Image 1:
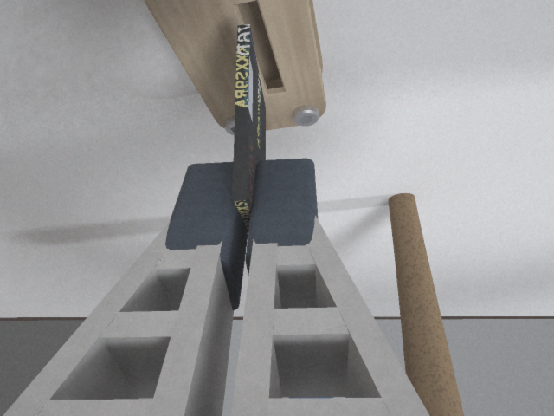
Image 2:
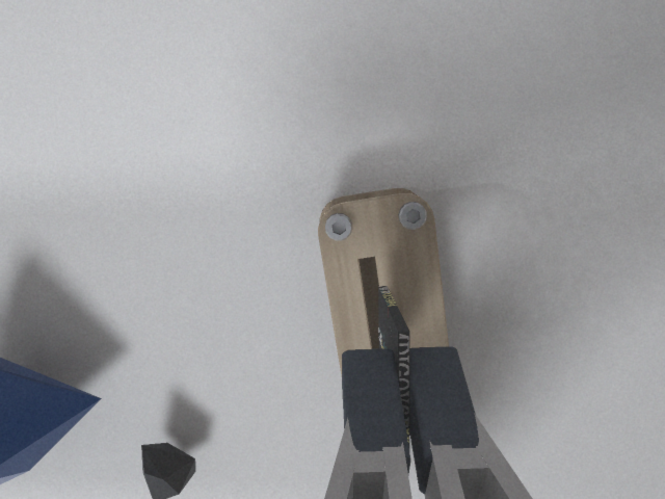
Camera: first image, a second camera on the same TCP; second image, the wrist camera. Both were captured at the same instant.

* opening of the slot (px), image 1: [263, 55]
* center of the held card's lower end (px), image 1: [253, 71]
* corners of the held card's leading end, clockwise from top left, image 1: [237, 24], [249, 23], [265, 107], [256, 107]
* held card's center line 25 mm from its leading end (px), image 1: [252, 188]
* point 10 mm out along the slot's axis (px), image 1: [263, 93]
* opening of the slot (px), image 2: [374, 306]
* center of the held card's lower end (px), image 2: [383, 333]
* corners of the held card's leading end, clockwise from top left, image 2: [378, 286], [387, 285], [387, 380], [379, 380]
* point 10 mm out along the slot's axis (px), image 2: [377, 320]
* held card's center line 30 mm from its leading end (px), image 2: [402, 390]
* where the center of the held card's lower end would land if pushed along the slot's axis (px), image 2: [380, 321]
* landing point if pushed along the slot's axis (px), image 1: [253, 40]
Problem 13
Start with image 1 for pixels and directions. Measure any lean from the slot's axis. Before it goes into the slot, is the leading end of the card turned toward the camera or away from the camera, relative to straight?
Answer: toward
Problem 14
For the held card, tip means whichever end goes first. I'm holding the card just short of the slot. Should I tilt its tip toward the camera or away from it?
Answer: Away from the camera.
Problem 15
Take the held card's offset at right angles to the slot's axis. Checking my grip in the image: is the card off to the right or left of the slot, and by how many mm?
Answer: Left, 2.0 mm
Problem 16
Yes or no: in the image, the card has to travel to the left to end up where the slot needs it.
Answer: No
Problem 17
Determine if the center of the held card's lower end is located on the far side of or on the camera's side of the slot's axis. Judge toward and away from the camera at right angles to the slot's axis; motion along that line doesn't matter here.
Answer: camera's side
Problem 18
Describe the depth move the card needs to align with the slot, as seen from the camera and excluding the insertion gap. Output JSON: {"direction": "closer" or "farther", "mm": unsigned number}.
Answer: {"direction": "farther", "mm": 4.0}
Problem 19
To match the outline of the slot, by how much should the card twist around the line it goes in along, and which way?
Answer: Anticlockwise, 7°.
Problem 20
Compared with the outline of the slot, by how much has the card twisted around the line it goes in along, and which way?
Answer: Clockwise, 7°.
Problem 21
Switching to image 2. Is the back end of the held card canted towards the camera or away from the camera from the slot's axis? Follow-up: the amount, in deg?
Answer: towards, 2°
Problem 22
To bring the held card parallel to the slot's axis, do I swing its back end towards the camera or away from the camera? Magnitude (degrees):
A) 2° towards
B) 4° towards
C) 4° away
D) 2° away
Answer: D
